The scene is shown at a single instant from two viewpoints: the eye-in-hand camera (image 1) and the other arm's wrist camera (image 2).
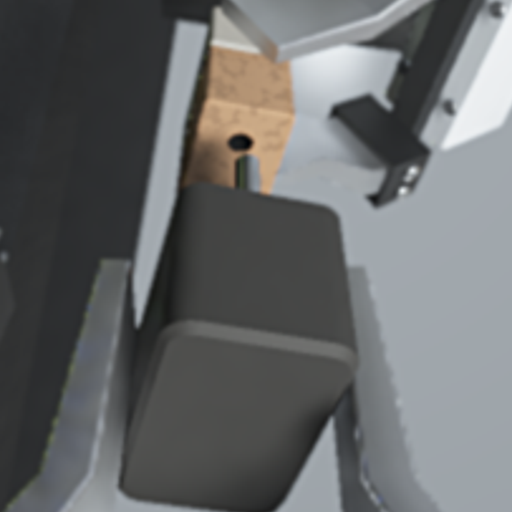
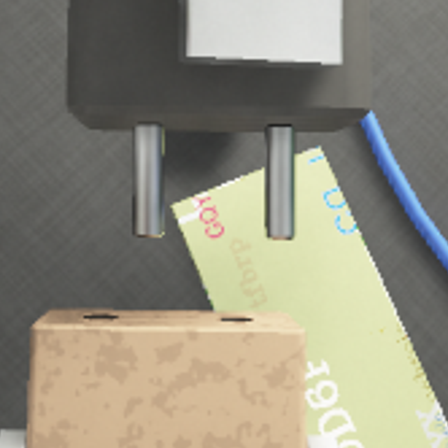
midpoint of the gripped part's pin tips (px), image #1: (234, 199)
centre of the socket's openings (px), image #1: (229, 178)
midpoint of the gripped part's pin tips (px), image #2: (213, 238)
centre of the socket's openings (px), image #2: (168, 318)
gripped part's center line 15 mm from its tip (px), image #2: (214, 133)
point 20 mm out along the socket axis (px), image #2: (169, 176)
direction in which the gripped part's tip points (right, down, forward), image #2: [-0.01, 0.99, -0.11]
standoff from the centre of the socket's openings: 11.2 mm
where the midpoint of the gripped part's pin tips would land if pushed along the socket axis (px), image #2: (213, 318)
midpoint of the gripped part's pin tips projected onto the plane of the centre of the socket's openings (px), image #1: (235, 154)

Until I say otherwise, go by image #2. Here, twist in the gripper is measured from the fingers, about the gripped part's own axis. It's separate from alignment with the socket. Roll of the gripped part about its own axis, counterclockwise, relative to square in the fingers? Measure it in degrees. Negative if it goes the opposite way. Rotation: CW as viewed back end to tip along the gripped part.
-13

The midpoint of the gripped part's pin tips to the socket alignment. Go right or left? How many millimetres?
6.4 mm left

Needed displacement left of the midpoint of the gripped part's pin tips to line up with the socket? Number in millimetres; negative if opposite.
6.4

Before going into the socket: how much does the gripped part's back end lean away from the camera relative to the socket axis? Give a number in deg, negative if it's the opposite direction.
0

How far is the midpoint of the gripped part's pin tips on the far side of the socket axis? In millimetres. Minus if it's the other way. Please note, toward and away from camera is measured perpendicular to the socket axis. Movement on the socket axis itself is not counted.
0.5

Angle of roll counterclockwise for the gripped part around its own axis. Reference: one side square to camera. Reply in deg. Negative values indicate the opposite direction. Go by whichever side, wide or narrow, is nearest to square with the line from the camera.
2

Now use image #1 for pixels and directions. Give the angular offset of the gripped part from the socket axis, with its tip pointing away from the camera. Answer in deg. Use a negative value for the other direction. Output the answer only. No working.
0

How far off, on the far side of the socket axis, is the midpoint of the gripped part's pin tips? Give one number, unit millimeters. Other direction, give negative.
-6.4

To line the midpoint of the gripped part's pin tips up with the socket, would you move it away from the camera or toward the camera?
away
